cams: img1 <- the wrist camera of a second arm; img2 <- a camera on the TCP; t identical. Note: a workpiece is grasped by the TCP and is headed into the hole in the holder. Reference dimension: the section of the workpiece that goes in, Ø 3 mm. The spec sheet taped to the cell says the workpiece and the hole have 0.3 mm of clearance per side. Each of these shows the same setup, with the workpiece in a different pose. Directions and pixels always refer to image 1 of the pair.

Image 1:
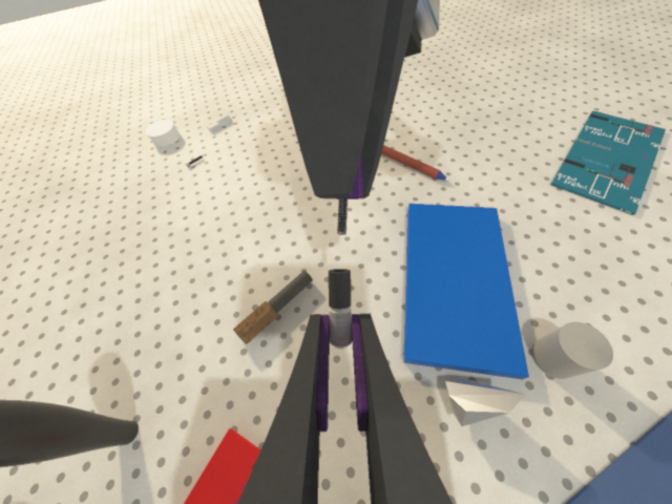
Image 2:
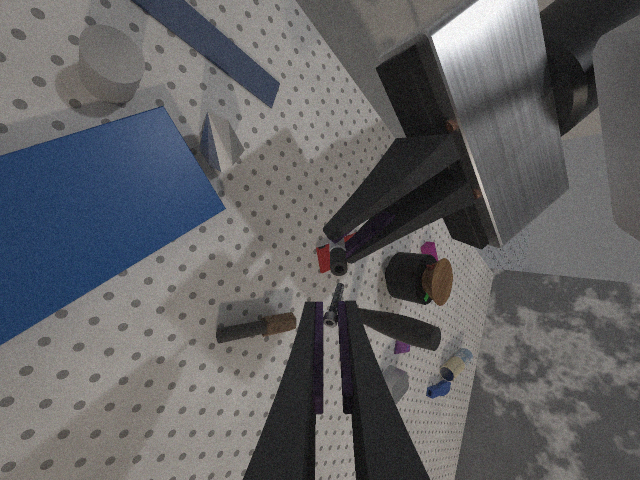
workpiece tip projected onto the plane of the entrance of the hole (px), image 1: (342, 271)

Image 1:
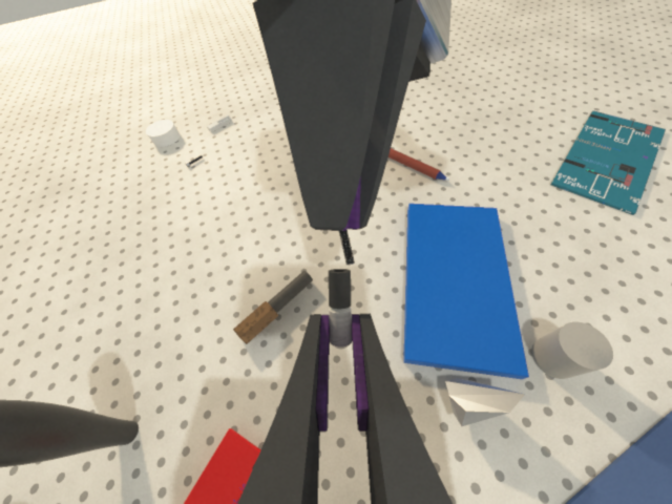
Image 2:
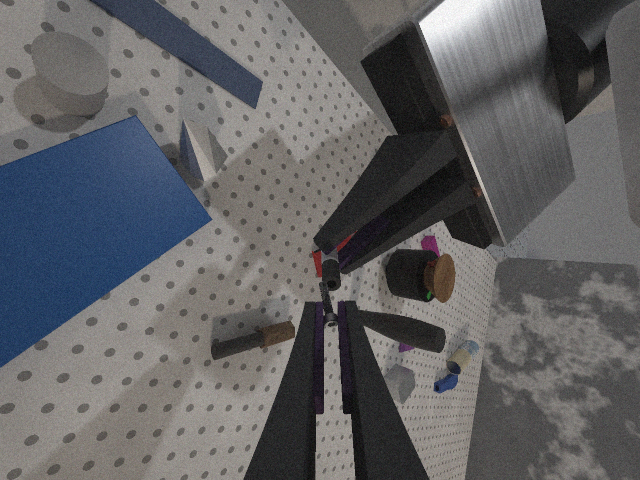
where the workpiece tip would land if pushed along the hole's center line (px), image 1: (350, 269)

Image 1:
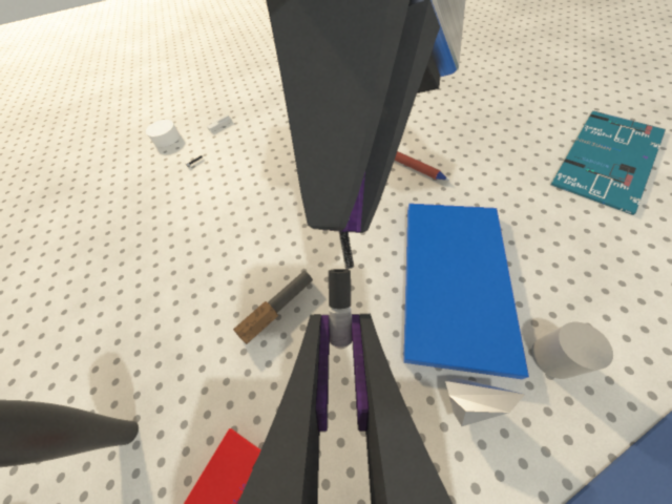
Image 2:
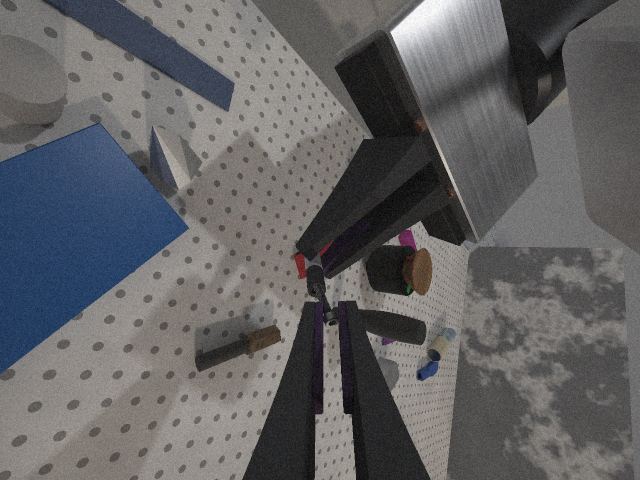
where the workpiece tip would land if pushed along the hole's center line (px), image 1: (349, 272)

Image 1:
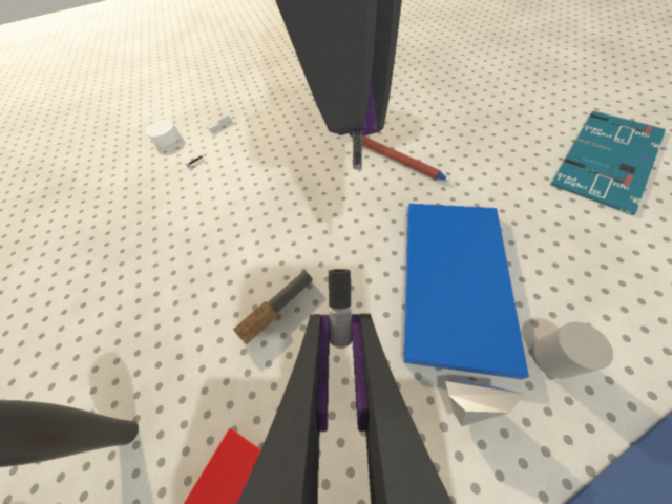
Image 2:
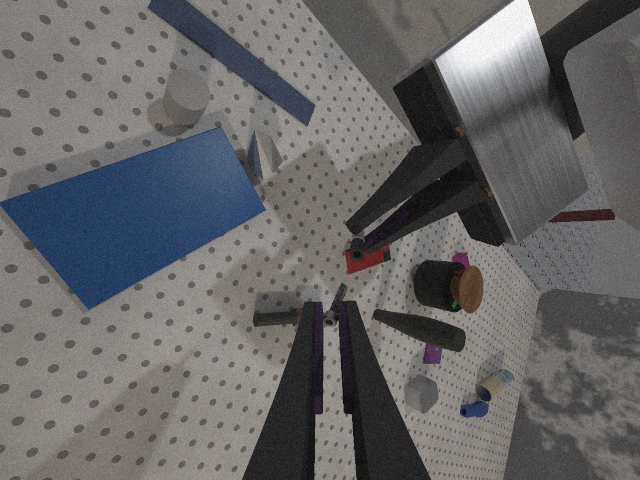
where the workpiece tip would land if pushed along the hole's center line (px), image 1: (358, 269)

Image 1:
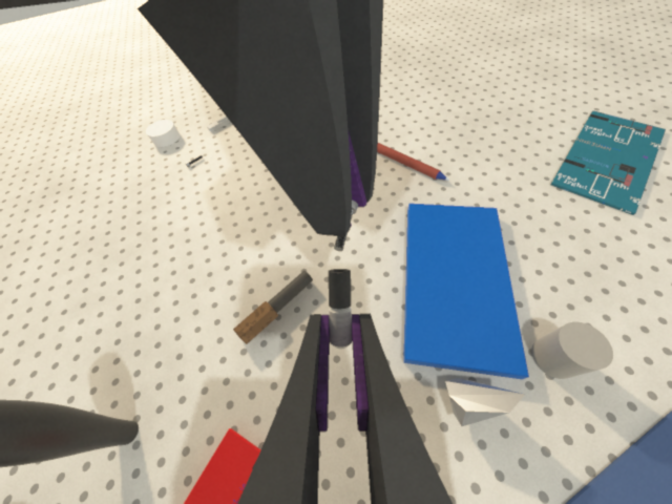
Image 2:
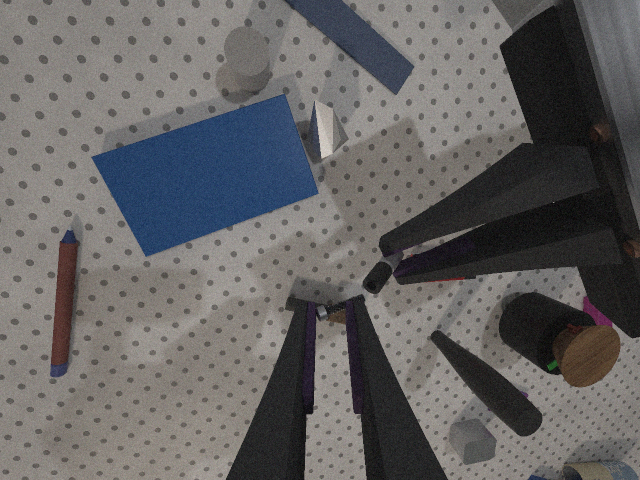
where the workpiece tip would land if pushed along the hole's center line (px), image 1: (338, 270)
